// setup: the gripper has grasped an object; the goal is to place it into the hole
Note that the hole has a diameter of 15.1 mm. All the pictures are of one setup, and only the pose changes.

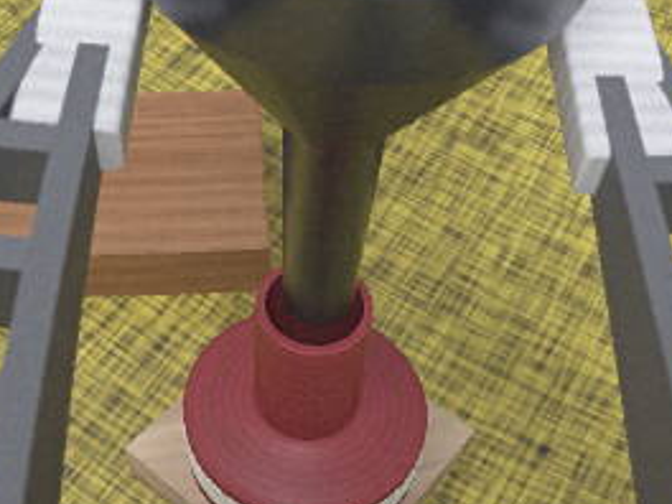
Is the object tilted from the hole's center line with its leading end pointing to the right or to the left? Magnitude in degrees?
0 degrees

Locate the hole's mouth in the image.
[314, 304]

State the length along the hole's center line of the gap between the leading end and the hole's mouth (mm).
2.2

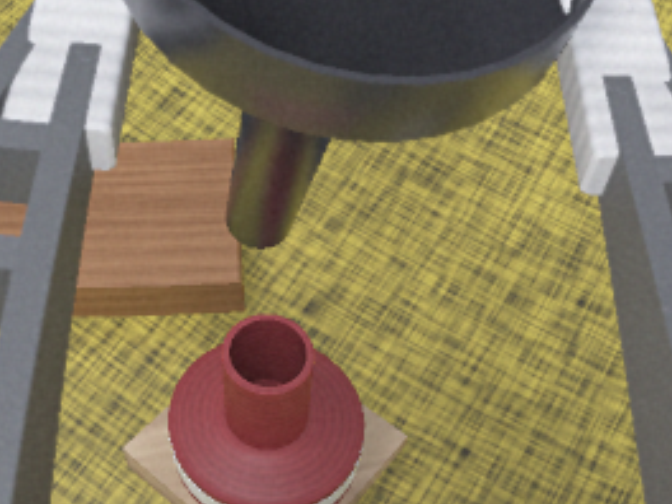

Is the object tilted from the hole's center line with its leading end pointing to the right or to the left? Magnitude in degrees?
7 degrees left

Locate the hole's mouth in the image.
[268, 352]

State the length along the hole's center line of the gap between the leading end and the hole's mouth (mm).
48.9

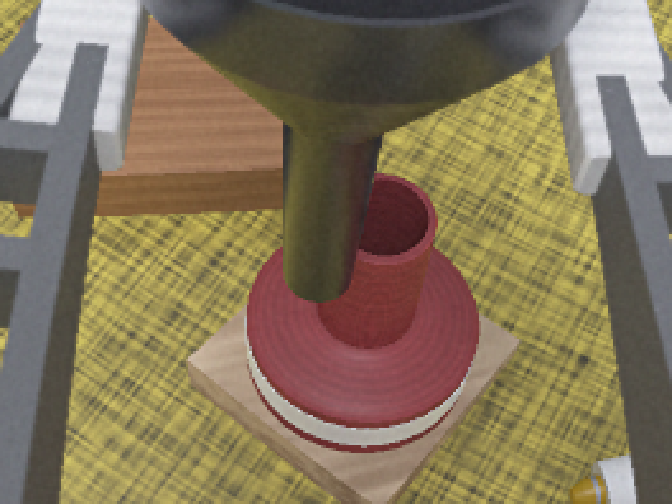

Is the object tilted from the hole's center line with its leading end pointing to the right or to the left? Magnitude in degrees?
0 degrees

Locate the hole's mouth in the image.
[382, 216]

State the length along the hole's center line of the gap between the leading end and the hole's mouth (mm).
0.2

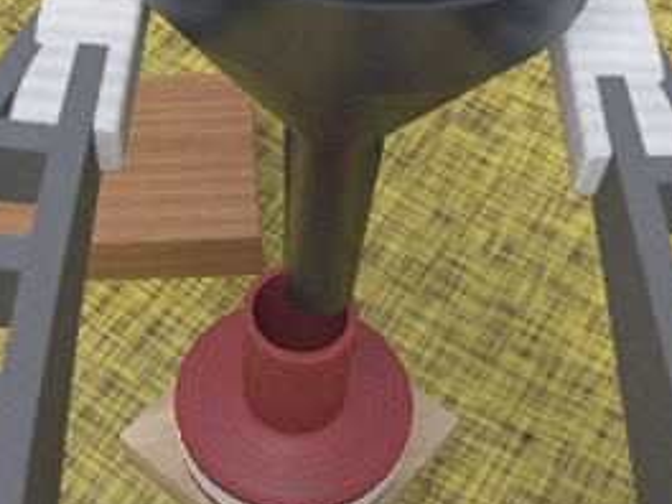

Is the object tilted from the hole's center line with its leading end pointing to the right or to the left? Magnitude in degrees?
0 degrees

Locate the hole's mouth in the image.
[300, 310]

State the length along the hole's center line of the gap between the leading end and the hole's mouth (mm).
5.9

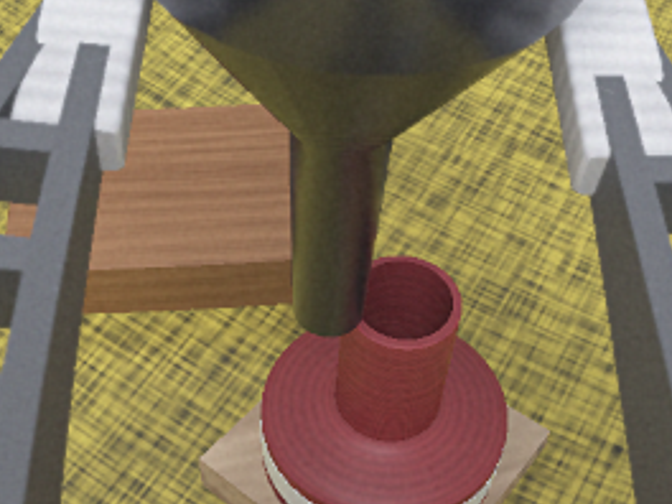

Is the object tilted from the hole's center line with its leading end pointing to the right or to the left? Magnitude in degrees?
0 degrees

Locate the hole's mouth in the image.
[403, 299]

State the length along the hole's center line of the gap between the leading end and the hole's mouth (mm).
0.2

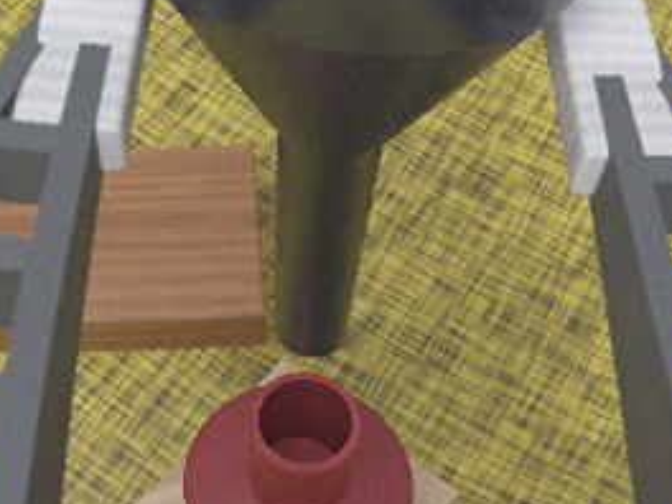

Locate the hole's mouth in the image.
[305, 420]

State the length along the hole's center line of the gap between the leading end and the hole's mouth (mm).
22.4

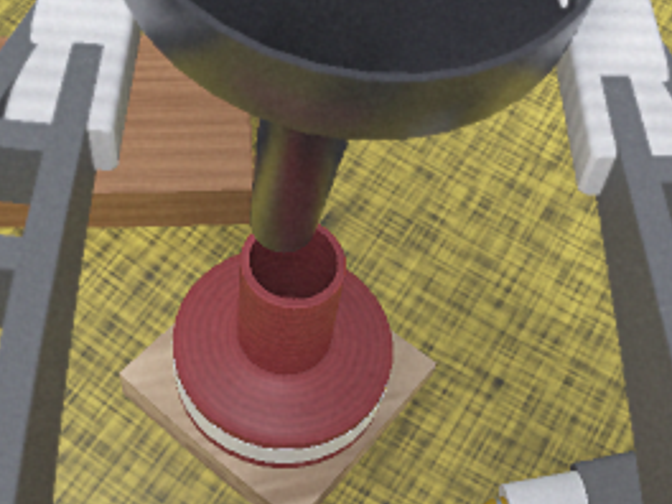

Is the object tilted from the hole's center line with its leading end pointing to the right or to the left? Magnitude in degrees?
3 degrees left

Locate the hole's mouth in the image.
[293, 260]

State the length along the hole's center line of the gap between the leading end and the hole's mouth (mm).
14.7

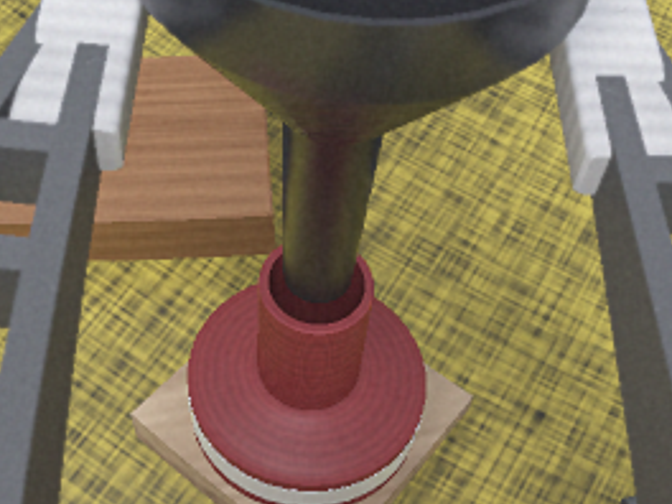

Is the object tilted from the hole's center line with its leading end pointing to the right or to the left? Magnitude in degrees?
0 degrees

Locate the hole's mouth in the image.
[316, 282]

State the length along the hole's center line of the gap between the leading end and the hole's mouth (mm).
2.8
